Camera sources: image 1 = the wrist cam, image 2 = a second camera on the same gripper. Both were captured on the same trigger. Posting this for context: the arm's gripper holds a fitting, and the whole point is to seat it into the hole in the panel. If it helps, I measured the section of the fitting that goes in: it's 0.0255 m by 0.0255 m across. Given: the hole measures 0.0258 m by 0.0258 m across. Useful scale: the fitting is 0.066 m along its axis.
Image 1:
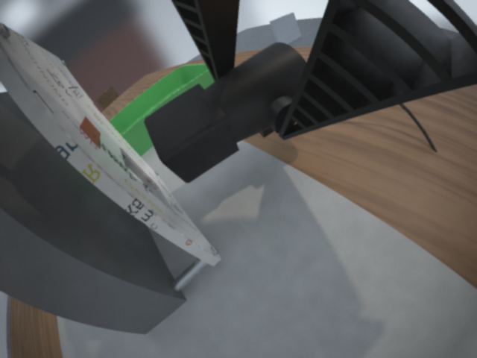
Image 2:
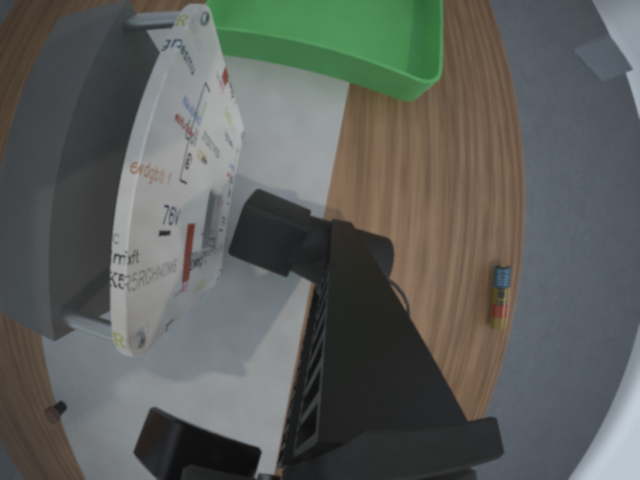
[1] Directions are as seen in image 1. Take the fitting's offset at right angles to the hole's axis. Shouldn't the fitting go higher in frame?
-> No
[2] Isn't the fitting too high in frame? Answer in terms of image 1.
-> Yes
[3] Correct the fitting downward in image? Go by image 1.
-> Yes
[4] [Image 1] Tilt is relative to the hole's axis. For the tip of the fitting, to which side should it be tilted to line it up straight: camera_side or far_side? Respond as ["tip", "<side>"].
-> ["tip", "camera_side"]
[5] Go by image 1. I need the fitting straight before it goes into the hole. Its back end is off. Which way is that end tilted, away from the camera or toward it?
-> Toward the camera.
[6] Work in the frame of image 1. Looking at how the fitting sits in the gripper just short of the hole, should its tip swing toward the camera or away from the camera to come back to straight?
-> Its tip should swing 12° toward the camera.
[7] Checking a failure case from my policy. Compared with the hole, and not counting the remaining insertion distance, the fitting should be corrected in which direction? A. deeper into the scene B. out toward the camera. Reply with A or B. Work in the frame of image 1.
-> B
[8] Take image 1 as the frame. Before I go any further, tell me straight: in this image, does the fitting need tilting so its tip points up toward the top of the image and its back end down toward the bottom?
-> No
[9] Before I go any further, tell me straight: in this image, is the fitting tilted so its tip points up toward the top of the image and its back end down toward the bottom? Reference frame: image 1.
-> Yes
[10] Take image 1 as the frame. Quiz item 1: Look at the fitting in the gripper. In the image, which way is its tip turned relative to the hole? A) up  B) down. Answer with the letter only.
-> A
